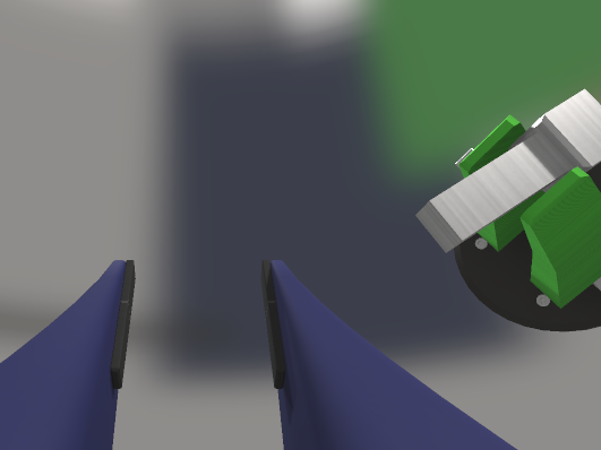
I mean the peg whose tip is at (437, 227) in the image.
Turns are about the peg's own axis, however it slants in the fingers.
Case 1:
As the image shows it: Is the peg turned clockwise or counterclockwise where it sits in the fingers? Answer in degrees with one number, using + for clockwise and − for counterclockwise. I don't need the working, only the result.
13
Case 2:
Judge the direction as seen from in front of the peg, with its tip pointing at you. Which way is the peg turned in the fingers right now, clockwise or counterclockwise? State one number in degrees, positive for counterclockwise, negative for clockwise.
-13
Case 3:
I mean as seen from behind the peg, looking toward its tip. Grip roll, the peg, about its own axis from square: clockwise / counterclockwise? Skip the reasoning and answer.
counterclockwise
